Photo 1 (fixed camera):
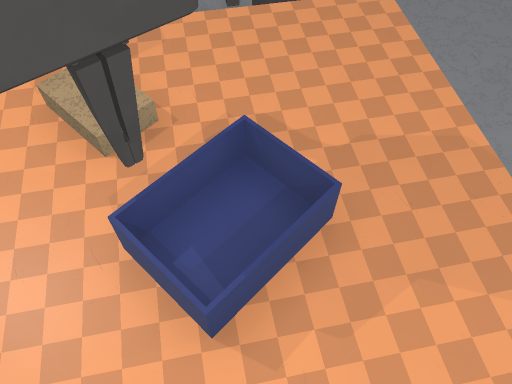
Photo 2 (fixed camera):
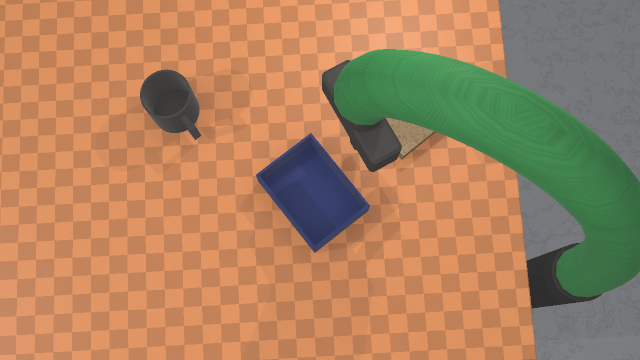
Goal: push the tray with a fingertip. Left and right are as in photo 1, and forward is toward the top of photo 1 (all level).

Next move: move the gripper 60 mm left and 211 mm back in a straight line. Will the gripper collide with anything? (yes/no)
no
